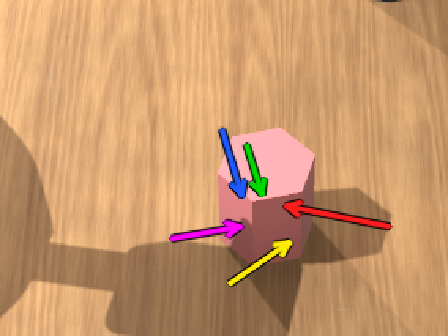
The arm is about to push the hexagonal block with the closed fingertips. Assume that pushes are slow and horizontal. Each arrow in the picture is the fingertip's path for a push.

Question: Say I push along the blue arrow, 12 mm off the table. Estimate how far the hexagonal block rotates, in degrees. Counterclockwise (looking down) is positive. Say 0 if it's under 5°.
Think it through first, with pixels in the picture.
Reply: The push goes from (222, 130) to (241, 194).
In the picture, it goes mostly down.
The center of mass is at (266, 197). Projected to the push's height, it's at (266, 213).
The push's line passes left of the center of mass.
Pushing down, left of the center of mass, turns it counterclockwise.
Answer: 21
